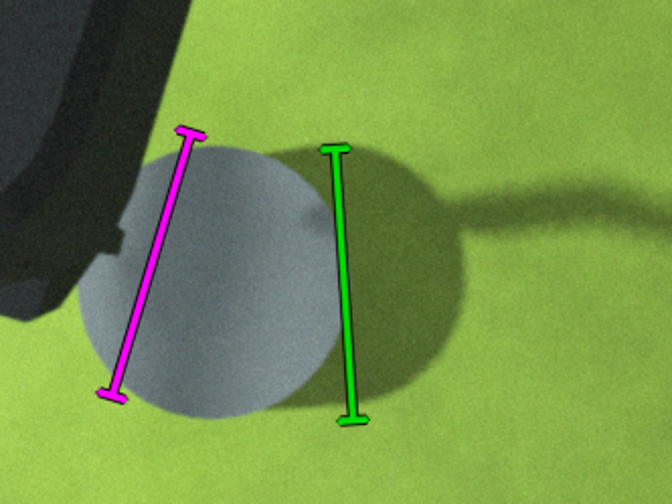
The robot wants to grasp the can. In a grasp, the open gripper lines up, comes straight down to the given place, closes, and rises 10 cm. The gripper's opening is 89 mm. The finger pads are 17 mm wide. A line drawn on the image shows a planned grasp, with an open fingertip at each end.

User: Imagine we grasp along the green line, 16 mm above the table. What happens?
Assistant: A finger catches its edge, and pushes it aside.
